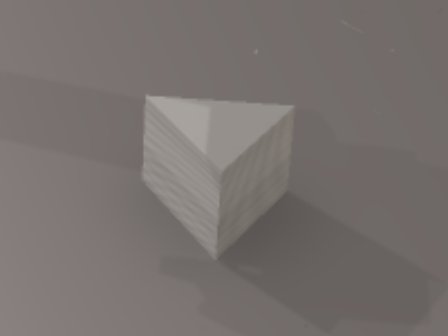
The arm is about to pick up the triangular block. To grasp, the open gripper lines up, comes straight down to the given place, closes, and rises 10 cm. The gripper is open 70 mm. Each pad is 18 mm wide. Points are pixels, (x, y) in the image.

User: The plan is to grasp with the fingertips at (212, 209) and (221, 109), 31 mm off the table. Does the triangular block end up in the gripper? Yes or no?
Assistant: Yes
